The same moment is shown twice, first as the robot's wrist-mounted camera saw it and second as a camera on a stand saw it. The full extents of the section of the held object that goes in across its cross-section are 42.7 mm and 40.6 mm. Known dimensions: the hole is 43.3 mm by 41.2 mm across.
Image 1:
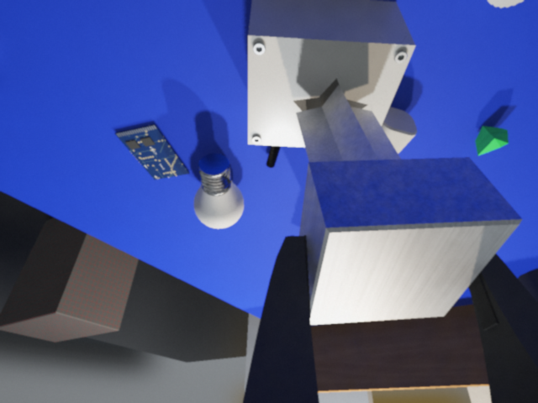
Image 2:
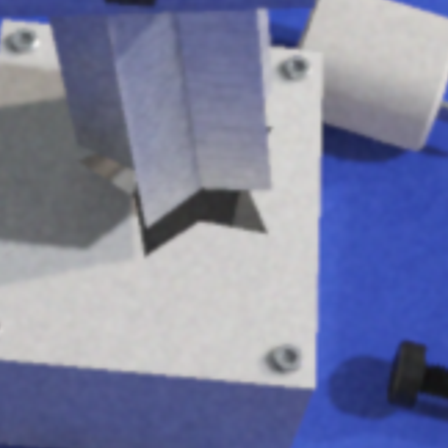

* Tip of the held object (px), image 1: (332, 122)
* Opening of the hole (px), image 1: (328, 112)
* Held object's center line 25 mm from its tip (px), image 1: (342, 148)
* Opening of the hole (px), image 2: (184, 171)
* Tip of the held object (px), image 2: (184, 141)
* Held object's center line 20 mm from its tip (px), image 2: (175, 81)
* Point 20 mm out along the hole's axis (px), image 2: (193, 121)
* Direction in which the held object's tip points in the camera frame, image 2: [0.09, 0.60, 0.80]
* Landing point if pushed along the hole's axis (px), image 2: (180, 165)
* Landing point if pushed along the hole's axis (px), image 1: (330, 111)

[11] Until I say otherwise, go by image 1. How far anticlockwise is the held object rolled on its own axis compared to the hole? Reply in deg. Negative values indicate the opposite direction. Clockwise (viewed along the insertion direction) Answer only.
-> 2

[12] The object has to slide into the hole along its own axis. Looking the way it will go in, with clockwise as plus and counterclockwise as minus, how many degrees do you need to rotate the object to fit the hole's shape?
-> +2°

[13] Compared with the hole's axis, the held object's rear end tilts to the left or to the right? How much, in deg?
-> 8° right

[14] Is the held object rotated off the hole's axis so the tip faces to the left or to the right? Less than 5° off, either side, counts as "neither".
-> Left

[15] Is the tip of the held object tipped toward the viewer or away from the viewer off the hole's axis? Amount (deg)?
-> 8° away

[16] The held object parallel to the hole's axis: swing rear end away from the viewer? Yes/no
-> Yes

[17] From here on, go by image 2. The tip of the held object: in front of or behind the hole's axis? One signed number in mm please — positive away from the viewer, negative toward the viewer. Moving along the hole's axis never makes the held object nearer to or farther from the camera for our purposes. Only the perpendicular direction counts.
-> 1.2
